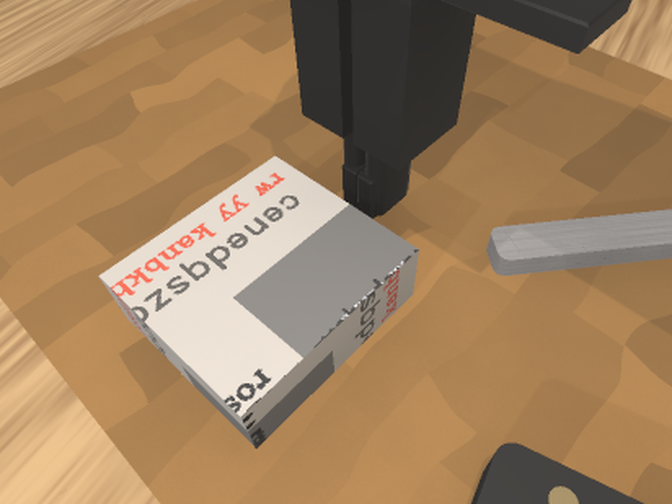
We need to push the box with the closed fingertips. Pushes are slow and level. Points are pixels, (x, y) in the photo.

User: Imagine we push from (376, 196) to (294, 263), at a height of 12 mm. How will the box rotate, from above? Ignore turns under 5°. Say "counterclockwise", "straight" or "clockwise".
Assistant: straight
